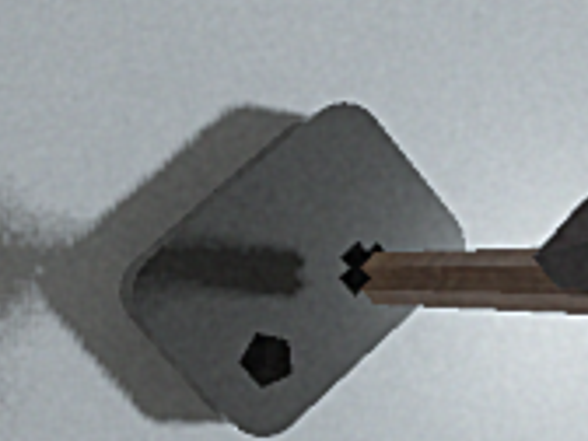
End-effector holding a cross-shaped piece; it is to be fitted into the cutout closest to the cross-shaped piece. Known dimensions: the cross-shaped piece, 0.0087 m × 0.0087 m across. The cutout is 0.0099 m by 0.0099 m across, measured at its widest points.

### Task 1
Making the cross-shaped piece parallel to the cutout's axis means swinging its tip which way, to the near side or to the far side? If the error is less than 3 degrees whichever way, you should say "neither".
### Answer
far side

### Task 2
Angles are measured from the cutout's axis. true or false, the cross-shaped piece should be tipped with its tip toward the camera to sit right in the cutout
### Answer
false

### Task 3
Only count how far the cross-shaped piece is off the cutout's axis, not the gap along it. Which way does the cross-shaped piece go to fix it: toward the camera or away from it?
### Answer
Away from the camera, 3.0 mm.
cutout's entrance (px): [366, 269]
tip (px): [384, 278]
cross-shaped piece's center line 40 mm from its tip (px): [509, 279]
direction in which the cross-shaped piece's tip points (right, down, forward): [-0.54, -0.02, 0.84]
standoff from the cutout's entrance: 20.6 mm
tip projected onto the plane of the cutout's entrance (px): [350, 278]
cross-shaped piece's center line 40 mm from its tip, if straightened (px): [473, 280]
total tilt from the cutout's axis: 8 degrees
